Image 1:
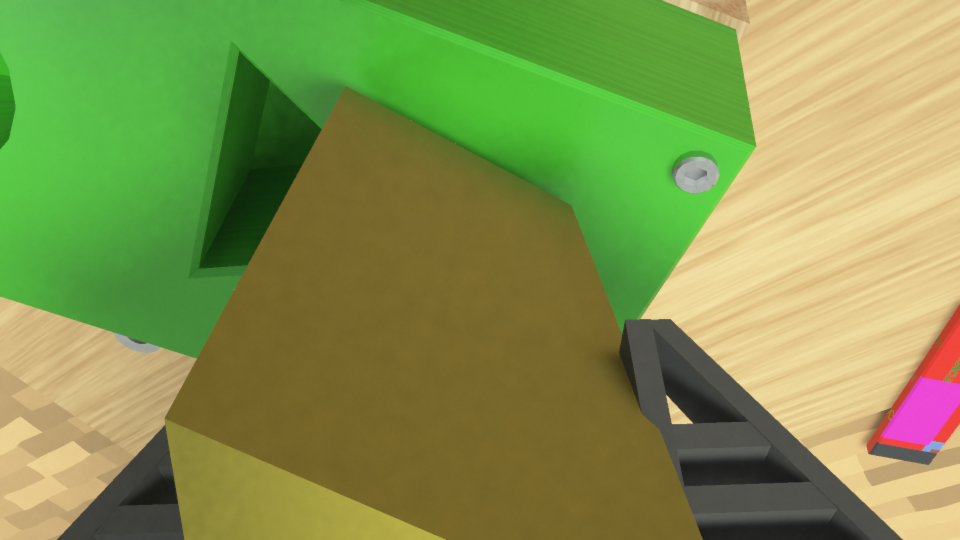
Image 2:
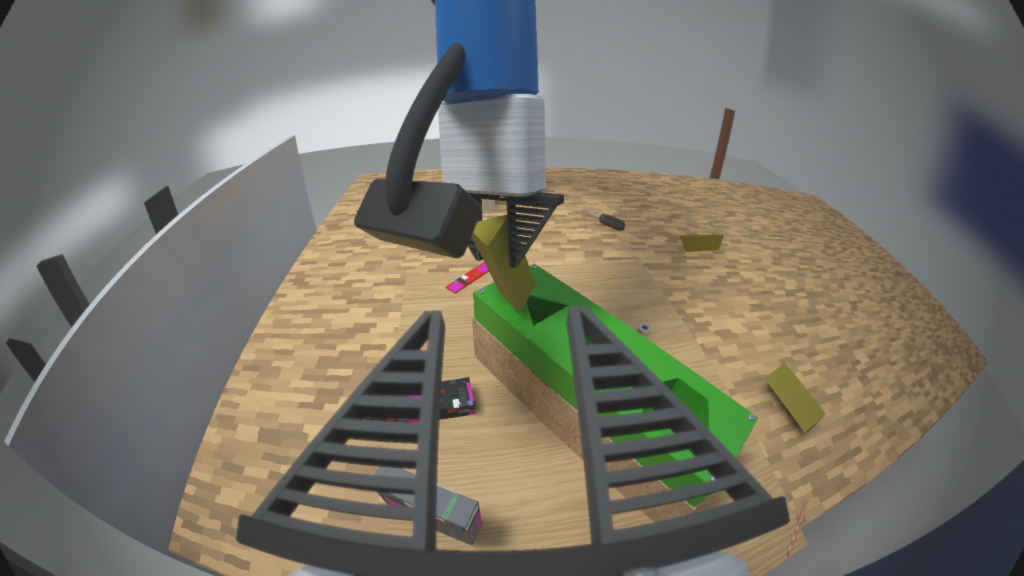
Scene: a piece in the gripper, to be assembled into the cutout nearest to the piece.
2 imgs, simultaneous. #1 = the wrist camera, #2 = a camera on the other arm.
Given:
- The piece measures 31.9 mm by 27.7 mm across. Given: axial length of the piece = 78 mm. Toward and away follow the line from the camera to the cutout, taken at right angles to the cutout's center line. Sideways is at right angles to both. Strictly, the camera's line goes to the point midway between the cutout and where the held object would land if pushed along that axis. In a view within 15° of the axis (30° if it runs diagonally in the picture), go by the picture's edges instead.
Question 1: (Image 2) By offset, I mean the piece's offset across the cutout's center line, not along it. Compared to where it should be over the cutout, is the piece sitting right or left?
left

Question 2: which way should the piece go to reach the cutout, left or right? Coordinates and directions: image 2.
right

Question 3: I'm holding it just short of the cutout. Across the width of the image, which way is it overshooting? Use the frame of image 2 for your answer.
To the left.

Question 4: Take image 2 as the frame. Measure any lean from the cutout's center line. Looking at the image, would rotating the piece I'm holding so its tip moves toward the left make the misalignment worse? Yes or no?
No

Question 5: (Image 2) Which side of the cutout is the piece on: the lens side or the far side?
the far side

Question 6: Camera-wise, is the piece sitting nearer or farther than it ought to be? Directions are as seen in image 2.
farther

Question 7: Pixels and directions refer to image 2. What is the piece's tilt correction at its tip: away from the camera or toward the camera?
The tip needs 14° toward the camera.

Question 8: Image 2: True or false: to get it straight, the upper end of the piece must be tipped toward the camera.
False

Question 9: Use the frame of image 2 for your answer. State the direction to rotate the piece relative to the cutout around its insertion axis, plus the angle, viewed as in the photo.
clockwise, 21°

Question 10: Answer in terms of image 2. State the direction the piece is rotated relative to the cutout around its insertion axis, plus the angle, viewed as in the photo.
counterclockwise, 21°
